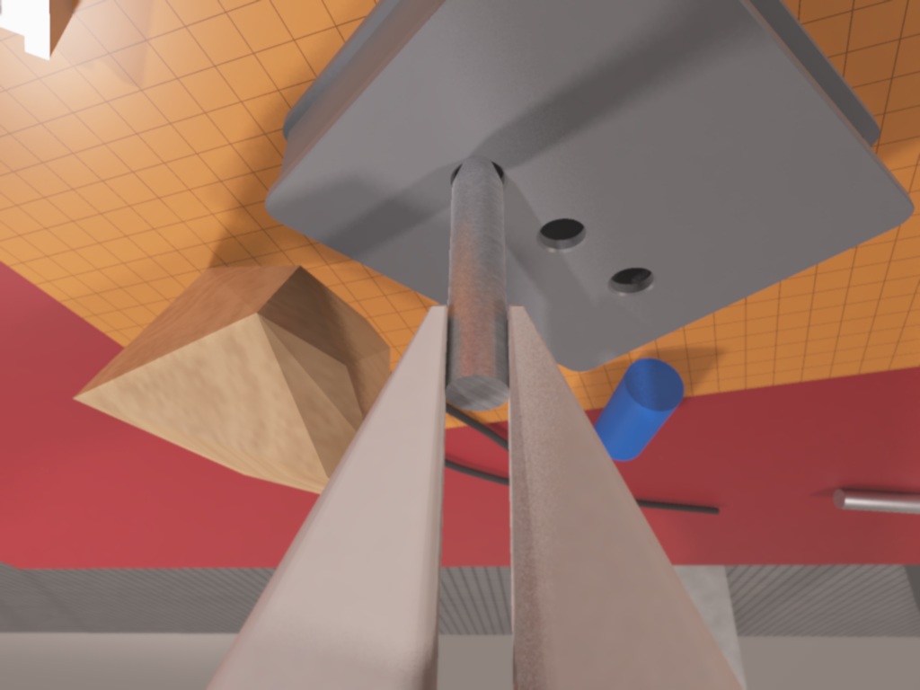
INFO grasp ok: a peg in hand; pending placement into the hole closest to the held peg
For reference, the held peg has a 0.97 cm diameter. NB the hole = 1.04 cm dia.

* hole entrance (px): (479, 181)
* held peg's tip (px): (477, 169)
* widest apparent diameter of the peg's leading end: 32 px
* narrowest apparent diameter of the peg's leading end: 26 px
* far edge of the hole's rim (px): (479, 199)
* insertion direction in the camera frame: [0.02, -0.85, 0.53]
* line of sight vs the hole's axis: 45 deg
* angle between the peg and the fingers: 6 deg
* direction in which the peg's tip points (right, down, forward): [0.02, -0.79, 0.62]
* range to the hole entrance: 14.2 cm
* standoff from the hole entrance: 0 mm
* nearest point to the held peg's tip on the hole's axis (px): (479, 182)
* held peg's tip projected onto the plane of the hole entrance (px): (477, 167)

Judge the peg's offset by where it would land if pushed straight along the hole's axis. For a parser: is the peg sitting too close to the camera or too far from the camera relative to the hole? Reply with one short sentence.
It is too close to the camera.

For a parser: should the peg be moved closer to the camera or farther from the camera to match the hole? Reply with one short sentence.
It should be moved farther from the camera.

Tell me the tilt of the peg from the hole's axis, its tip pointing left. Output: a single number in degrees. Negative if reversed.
0

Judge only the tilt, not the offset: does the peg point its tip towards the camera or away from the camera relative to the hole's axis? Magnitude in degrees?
away, 6 deg

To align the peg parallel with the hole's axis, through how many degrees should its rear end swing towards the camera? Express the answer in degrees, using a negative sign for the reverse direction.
-6
